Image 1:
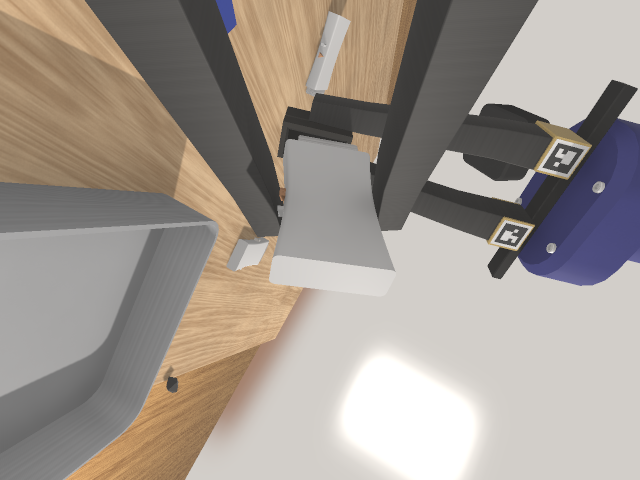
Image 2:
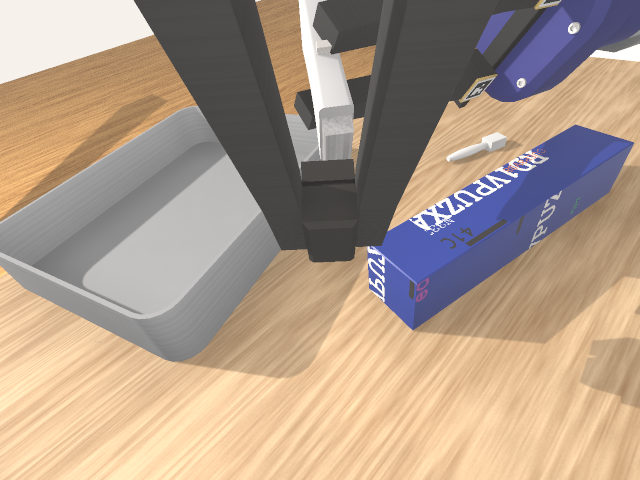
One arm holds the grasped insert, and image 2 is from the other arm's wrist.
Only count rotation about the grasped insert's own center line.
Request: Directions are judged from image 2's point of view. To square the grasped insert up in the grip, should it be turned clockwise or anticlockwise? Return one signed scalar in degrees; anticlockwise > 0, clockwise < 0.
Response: -15
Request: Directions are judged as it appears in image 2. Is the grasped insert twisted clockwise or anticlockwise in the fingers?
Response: Anticlockwise
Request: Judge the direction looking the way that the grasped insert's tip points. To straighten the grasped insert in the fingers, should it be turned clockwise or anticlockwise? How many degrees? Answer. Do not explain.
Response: 15 degrees anticlockwise
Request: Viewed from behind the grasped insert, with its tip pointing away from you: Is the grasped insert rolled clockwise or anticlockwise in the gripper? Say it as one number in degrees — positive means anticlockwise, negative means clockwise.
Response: -15
